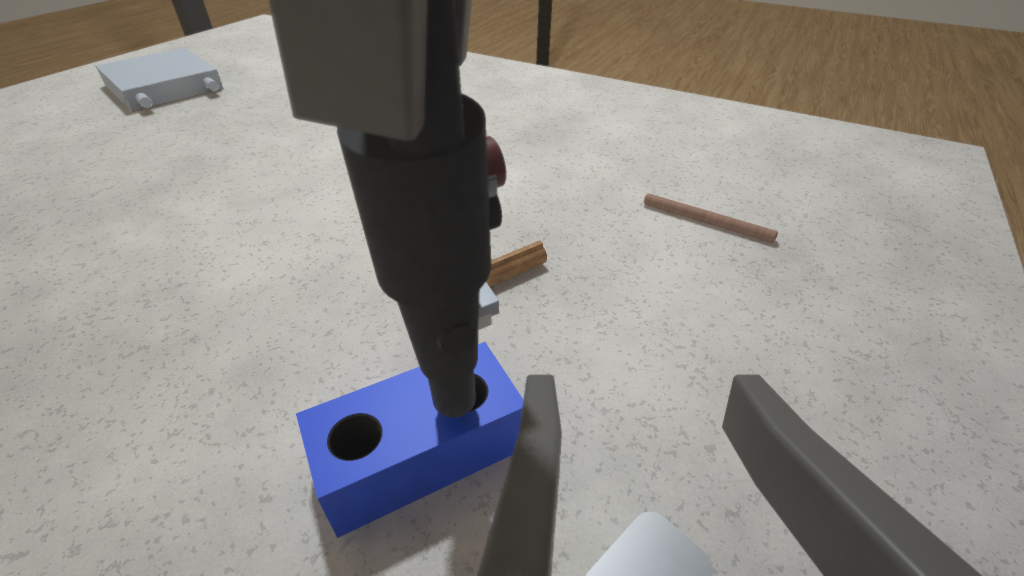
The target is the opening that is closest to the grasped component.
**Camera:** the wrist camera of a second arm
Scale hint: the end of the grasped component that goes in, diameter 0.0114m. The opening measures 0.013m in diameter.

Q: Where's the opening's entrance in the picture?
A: x=463, y=391

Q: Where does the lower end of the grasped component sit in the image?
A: x=454, y=399

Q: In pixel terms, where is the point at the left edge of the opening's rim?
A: x=439, y=394

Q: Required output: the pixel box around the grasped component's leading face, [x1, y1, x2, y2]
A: [434, 381, 475, 417]

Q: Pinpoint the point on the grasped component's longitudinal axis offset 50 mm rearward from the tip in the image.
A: x=433, y=261

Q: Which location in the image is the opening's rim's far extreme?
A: x=461, y=373

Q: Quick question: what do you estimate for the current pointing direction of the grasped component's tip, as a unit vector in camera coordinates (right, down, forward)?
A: [0.01, 0.69, 0.73]

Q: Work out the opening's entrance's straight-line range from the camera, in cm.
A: 14.5 cm

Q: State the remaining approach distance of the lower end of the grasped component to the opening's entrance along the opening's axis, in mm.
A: 4 mm

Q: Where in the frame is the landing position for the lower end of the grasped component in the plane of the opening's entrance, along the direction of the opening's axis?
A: x=455, y=409

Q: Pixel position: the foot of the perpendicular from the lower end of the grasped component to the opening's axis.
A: x=462, y=381

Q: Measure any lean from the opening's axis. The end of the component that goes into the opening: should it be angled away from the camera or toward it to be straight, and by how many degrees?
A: Toward the camera, 5°

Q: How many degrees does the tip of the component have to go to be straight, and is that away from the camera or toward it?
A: 5°, toward the camera

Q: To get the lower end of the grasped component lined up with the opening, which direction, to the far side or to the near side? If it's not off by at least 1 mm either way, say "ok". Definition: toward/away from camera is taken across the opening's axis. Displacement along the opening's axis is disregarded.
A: Far side

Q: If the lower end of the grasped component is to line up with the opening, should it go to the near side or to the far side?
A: Far side

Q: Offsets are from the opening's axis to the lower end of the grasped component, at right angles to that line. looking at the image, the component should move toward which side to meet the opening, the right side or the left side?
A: the right side
